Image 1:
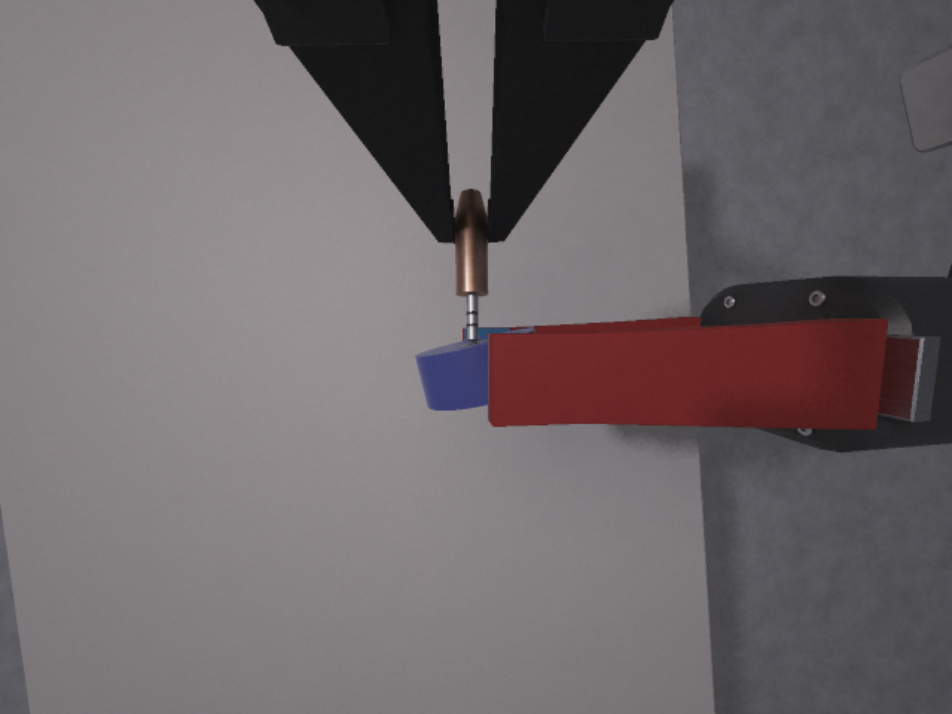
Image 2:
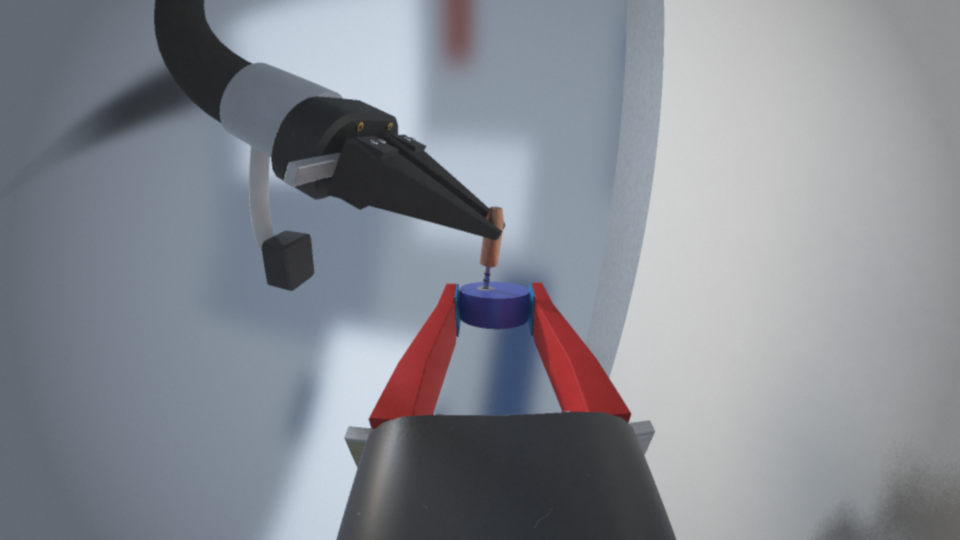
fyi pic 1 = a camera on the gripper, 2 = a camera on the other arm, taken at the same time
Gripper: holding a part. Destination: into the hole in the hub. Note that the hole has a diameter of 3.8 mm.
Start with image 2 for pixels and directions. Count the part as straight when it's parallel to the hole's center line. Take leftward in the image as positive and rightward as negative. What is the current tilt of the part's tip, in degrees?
6°
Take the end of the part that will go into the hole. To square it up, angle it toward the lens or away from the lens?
Toward the lens
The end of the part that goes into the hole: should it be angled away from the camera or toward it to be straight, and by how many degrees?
Toward the camera, 13°
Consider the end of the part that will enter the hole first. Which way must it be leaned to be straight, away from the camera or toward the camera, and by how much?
Toward the camera, 13°
